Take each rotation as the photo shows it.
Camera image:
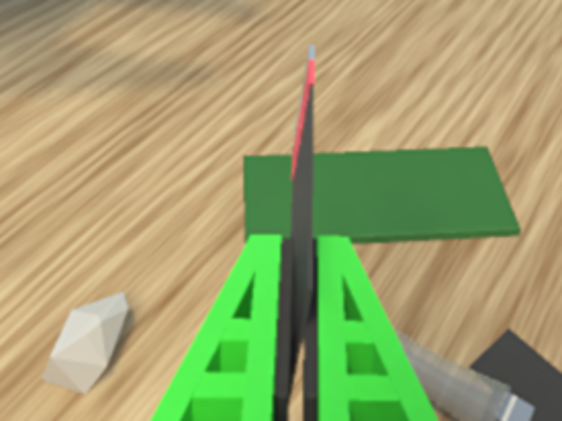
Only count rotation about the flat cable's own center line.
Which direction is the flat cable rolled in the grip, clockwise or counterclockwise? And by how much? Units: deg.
clockwise, 7.7 degrees
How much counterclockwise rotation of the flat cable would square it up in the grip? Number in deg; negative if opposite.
7.7
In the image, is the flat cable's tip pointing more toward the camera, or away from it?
away
